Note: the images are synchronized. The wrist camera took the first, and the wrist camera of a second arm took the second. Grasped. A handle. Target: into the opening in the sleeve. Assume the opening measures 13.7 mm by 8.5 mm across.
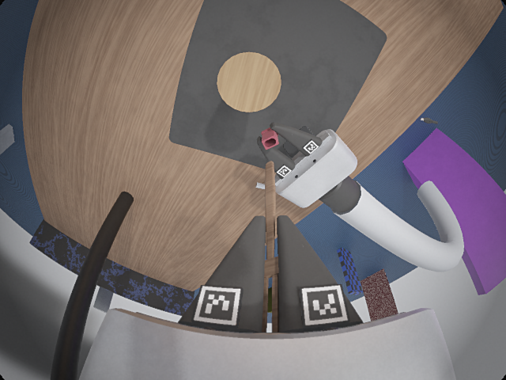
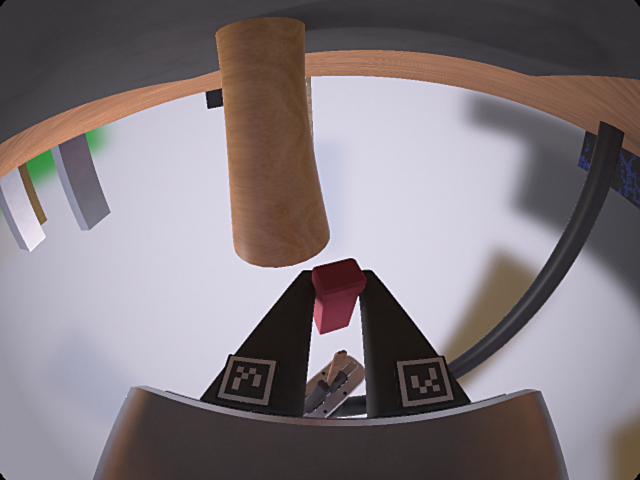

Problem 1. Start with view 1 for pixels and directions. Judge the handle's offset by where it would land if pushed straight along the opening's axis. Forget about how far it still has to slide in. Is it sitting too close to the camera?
No
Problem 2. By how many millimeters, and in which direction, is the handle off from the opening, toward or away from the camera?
11.7 mm away from the camera
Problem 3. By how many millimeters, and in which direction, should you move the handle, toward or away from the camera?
11.7 mm toward the camera
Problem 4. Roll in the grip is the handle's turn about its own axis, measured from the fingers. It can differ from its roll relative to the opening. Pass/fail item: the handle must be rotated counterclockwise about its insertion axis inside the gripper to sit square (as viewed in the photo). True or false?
False
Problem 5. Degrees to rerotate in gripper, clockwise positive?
+26°
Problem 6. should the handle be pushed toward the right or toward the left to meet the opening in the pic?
toward the right
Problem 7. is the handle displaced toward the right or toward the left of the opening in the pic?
toward the left
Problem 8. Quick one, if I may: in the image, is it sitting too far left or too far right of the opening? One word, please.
left
